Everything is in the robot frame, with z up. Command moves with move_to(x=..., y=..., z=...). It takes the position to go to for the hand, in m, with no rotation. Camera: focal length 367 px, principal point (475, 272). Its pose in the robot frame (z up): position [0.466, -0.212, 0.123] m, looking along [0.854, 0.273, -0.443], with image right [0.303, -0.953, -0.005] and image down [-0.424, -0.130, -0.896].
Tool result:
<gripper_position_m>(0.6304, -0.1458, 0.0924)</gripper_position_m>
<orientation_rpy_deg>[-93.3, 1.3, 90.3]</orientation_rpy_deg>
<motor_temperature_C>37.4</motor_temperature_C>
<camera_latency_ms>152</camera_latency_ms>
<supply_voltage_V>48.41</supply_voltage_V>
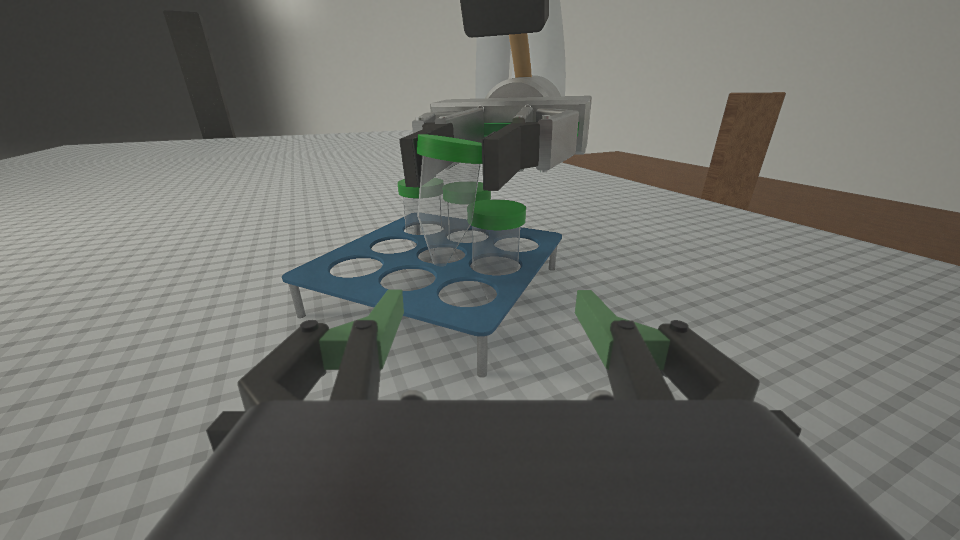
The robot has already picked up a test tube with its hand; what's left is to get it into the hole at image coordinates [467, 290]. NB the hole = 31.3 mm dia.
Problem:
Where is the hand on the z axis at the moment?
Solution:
0.0924 m
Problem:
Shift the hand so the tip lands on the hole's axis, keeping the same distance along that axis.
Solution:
move_to(x=0.6261, y=-0.1631, z=0.0924)
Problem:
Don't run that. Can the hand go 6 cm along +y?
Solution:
move_to(x=0.6304, y=-0.0858, z=0.0924)
